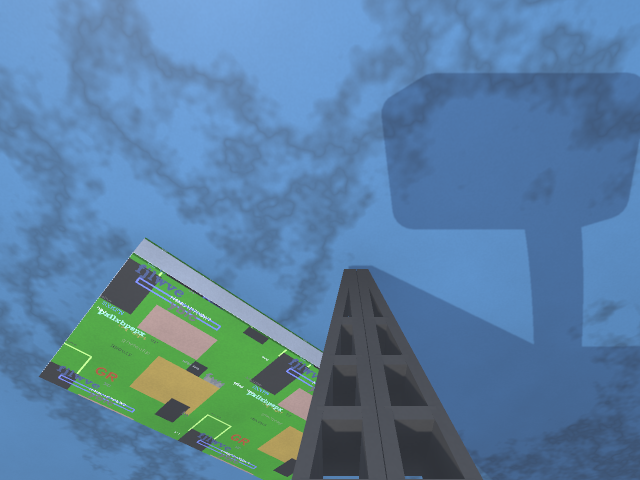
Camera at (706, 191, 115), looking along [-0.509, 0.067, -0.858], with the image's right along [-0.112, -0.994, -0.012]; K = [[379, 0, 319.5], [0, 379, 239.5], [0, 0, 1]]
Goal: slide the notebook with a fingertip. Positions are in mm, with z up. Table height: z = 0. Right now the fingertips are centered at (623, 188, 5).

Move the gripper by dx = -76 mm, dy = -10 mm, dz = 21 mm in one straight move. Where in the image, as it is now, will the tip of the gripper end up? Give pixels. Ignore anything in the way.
(394, 455)

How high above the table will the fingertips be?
27 mm

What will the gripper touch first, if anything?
Nothing
